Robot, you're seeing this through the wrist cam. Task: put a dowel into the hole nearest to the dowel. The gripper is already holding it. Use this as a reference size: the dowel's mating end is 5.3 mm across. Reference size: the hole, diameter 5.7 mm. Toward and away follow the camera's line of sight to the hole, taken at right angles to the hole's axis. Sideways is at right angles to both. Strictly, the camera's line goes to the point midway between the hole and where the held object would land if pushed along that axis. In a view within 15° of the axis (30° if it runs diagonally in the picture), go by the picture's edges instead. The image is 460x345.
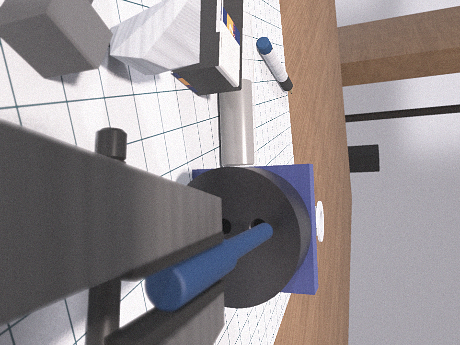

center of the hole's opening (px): (258, 227)
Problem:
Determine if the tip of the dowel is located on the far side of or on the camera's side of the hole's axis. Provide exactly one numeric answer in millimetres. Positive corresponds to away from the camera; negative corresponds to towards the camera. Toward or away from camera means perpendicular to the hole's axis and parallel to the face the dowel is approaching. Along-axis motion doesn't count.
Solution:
-3.9
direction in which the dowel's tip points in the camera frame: [0.37, -0.01, 0.93]
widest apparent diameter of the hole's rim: 17 px
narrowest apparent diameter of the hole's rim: 16 px
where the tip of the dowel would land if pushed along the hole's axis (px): (270, 227)
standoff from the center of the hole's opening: 7.2 mm
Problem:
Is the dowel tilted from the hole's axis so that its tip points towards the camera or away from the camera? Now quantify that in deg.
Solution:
towards, 1°
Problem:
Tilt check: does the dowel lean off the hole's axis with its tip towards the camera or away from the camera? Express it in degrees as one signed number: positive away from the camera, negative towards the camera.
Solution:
-1
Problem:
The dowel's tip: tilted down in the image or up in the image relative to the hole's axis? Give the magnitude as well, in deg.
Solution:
0°
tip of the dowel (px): (265, 231)
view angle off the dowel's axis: 19°
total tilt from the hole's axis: 1°
